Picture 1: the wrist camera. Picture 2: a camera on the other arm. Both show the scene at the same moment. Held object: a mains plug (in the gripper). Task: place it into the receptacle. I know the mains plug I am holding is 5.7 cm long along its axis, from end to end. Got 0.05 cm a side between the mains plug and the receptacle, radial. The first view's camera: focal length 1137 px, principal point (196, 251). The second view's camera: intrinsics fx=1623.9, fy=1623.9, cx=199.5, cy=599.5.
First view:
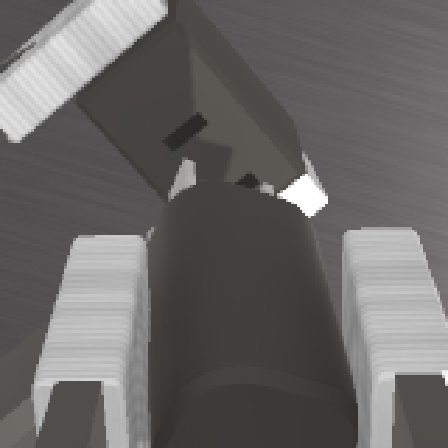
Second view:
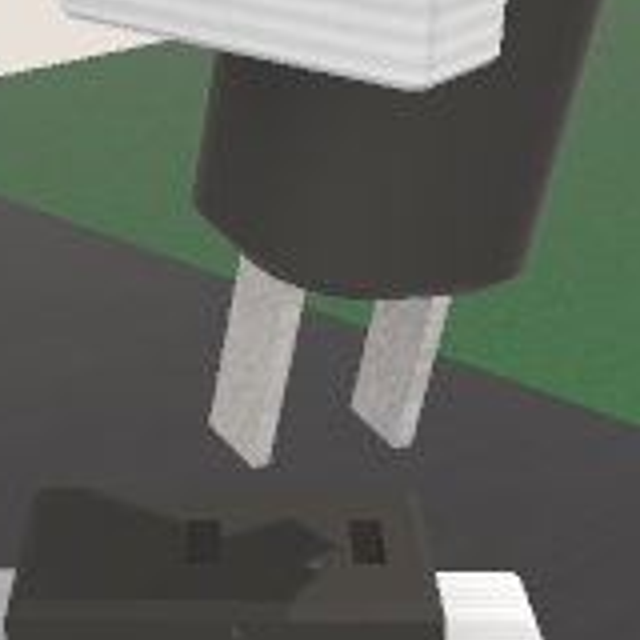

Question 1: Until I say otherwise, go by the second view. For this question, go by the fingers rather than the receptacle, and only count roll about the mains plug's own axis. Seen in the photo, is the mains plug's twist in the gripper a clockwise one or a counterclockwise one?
It's a clockwise twist.
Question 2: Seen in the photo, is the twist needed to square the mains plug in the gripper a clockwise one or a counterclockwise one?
It's a counterclockwise twist.
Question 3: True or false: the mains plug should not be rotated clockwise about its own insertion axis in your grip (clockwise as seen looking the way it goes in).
True
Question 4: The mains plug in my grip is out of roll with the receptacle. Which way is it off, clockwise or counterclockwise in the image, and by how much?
Counterclockwise, by 29°.
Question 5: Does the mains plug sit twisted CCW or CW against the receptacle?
It sits twisted 29° CCW.
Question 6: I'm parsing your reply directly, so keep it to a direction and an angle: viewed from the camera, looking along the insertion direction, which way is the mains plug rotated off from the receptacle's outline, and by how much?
counterclockwise 29°
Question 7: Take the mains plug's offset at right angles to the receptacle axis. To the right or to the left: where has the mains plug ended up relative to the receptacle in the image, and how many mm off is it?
To the right, 2 mm
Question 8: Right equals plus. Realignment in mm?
-2 mm
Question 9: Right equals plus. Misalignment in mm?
2 mm
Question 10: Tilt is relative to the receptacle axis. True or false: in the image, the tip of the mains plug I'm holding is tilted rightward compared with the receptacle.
False
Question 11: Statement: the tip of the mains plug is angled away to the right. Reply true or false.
false
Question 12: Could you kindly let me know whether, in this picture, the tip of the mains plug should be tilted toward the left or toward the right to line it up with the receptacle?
The tip should be tilted toward the right.
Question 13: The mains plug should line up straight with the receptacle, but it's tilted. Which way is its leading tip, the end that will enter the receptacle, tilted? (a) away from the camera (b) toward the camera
a
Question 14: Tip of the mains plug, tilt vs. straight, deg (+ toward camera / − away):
-4°
